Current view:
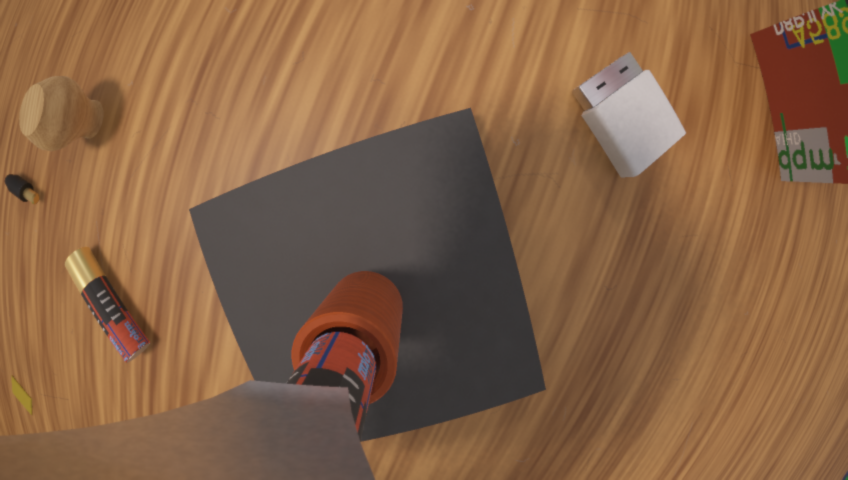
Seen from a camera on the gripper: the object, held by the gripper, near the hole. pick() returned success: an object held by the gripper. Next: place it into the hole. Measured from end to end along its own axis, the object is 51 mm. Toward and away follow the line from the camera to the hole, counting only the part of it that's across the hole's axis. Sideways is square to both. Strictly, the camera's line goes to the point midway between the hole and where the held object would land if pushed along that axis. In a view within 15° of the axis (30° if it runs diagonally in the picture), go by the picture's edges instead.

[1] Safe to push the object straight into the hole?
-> Yes. It's lined up and straight, so guide it straight in.

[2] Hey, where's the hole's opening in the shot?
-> (342, 363)

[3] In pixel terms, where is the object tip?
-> (341, 363)

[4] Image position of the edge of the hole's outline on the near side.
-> (355, 332)

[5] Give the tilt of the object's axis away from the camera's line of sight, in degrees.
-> 28°

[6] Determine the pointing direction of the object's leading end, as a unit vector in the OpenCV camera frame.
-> [-0.02, -0.15, 0.99]

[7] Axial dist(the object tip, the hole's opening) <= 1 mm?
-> yes

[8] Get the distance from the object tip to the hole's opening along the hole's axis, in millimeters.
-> 0 mm

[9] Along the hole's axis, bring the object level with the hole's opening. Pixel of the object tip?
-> (341, 363)
